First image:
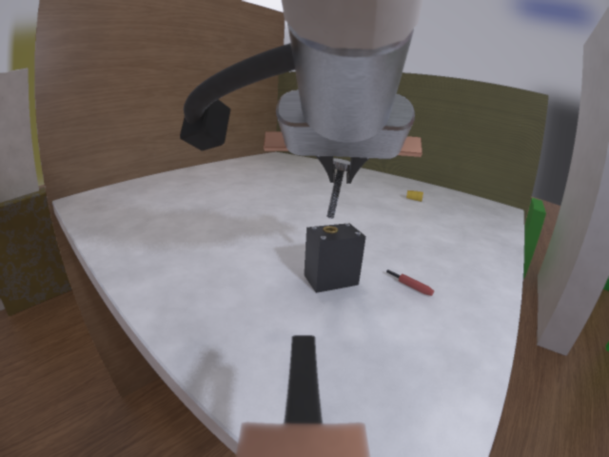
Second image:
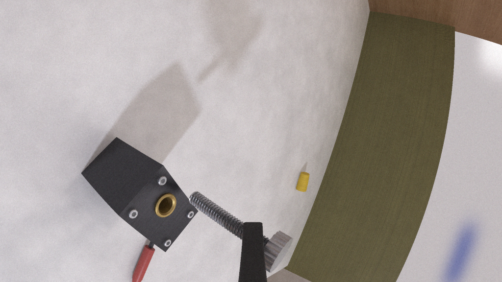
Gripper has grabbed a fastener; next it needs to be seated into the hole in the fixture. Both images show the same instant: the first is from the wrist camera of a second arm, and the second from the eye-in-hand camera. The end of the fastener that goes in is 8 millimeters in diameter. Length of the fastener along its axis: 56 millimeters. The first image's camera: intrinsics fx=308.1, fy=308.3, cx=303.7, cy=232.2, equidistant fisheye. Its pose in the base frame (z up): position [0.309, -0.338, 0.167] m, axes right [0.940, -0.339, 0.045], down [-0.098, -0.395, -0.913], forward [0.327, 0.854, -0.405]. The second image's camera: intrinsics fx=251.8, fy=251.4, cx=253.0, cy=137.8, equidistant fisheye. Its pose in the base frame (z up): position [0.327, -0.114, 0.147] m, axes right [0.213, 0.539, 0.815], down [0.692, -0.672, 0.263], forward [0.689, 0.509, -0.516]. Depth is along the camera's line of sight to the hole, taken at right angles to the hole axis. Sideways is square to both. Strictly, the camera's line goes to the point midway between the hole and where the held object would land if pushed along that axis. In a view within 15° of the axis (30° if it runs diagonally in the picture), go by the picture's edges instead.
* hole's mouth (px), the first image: (330, 228)
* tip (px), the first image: (330, 217)
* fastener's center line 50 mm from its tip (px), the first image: (341, 167)
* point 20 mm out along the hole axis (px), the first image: (332, 208)
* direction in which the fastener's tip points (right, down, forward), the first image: [-0.17, 0.89, 0.41]
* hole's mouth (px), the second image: (166, 206)
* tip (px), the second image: (193, 197)
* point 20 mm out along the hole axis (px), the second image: (192, 223)
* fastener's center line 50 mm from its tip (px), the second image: (270, 248)
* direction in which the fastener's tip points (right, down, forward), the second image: [-0.80, -0.38, 0.46]
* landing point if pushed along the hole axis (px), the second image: (186, 192)
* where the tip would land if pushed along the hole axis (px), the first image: (329, 223)

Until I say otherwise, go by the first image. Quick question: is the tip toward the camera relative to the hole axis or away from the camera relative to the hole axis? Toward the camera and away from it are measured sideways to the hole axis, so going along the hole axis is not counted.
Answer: away

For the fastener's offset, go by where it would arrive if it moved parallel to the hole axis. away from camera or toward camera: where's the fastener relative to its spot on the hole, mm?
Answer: away from camera, 14.3 mm

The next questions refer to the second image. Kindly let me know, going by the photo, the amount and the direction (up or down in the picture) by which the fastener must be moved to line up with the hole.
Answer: Down, 12.1 mm

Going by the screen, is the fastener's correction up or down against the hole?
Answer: The correction is down on the screen.

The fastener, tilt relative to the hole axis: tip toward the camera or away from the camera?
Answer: toward

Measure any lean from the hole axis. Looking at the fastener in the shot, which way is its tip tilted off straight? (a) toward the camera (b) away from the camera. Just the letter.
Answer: a
